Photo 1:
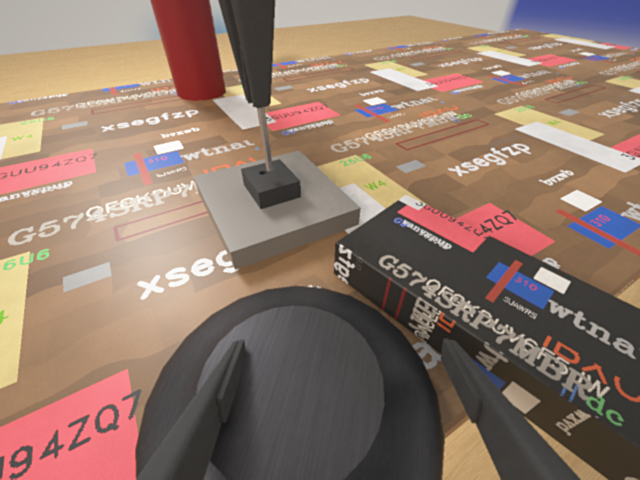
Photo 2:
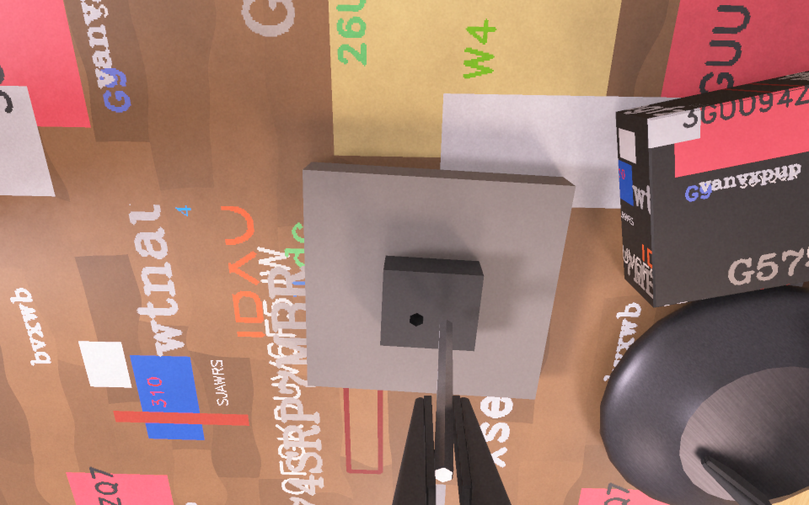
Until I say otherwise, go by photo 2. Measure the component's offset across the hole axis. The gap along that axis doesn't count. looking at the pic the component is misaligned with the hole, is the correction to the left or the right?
to the left
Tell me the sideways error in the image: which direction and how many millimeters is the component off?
Right, 9.7 mm
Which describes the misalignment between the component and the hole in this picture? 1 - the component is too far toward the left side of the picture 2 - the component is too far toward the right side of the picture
2
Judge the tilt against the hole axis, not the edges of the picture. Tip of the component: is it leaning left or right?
Right.
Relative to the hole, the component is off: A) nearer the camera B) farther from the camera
A
